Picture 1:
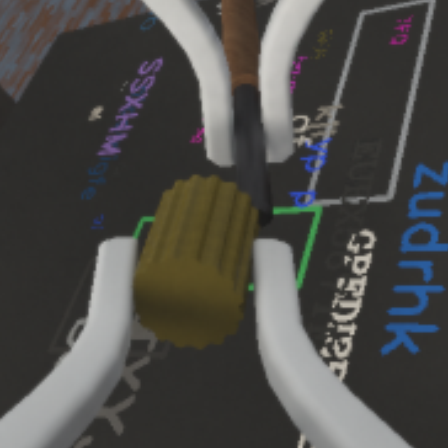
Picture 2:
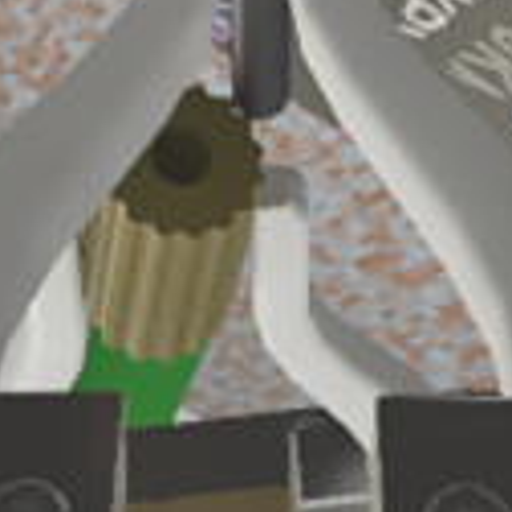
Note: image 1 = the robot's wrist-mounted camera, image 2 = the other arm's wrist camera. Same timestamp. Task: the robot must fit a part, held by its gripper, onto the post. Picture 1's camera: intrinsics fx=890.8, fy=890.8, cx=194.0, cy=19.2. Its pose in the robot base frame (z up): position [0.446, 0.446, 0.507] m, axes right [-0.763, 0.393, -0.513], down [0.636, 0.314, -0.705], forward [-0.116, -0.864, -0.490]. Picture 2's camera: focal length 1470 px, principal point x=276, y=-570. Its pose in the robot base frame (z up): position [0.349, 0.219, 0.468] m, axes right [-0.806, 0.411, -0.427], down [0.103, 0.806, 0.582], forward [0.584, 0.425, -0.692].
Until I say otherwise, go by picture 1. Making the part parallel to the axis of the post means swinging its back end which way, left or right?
Right
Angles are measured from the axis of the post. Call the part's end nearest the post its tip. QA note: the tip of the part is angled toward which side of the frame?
Right
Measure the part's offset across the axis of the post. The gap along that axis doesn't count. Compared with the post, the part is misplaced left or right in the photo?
Left
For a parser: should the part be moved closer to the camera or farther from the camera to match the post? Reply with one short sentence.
It should be moved farther from the camera.
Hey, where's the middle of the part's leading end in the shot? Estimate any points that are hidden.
x=208, y=217
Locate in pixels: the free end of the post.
x=256, y=218
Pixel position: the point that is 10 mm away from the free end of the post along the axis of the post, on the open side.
x=260, y=257
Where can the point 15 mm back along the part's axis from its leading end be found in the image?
x=192, y=280
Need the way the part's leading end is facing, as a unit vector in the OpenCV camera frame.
[0.17, -0.41, 0.90]
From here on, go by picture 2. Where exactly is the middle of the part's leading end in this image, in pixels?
x=181, y=156
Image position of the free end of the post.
x=260, y=101
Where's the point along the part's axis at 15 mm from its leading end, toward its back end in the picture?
x=162, y=250
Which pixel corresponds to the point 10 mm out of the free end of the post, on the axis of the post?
x=261, y=165
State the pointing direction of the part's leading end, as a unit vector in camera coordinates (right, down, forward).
[0.16, -0.86, -0.48]
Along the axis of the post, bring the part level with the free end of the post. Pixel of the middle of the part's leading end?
x=180, y=133
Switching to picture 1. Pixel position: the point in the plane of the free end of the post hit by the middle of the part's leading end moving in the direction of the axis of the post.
x=208, y=204
